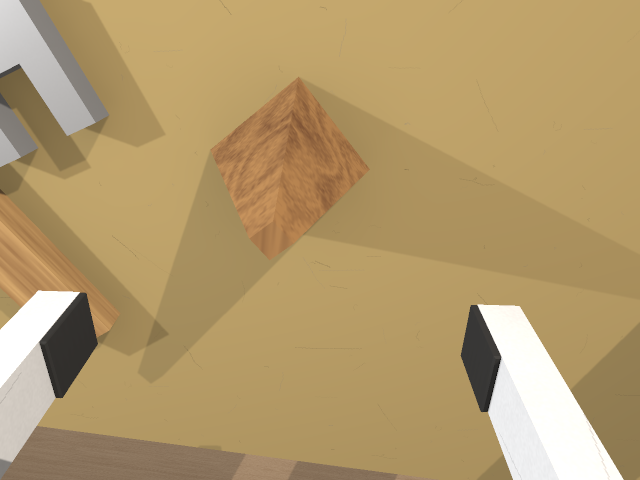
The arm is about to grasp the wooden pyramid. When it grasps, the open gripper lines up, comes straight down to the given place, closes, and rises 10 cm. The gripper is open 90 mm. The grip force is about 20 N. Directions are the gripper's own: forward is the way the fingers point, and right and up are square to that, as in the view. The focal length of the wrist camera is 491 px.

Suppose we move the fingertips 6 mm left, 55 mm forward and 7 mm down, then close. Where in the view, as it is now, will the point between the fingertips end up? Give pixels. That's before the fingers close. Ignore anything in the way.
(276, 243)

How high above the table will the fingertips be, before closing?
52 mm

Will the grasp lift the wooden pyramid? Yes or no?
No
